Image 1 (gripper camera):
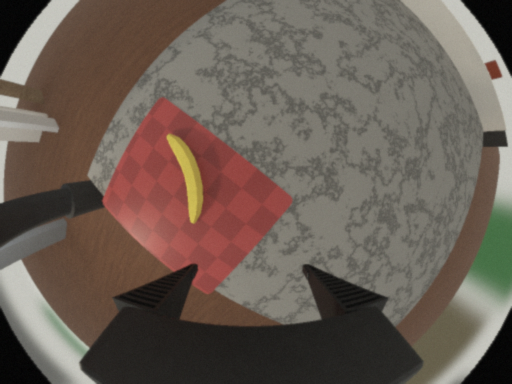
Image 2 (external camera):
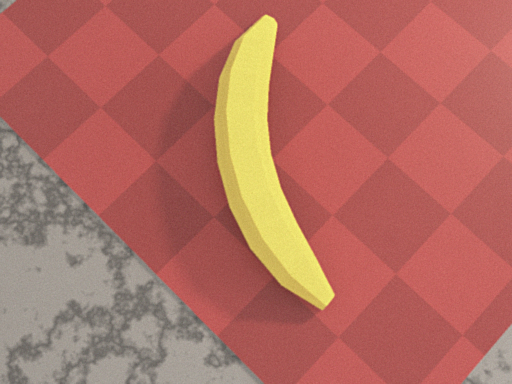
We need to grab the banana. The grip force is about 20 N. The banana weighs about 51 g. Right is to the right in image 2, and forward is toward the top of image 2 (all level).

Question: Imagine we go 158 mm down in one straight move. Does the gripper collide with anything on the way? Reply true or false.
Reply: true
